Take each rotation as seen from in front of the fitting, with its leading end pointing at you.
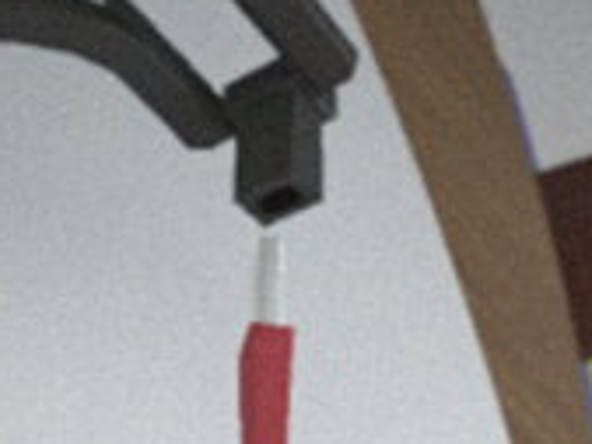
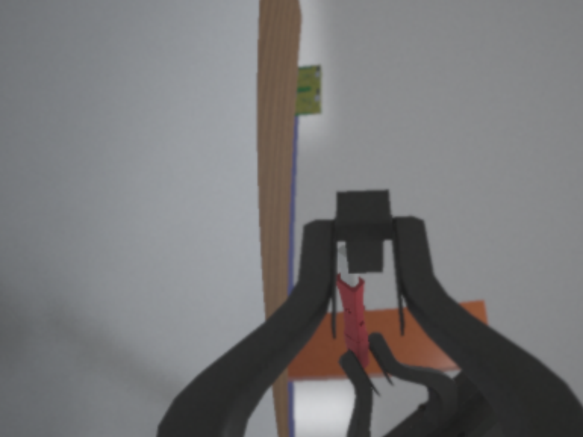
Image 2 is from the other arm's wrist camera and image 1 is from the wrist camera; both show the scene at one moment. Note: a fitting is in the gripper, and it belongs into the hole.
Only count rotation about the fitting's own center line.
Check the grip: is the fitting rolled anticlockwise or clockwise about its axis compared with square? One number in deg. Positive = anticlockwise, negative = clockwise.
+12

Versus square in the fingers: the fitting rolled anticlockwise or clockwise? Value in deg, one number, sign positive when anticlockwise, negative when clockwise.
+12
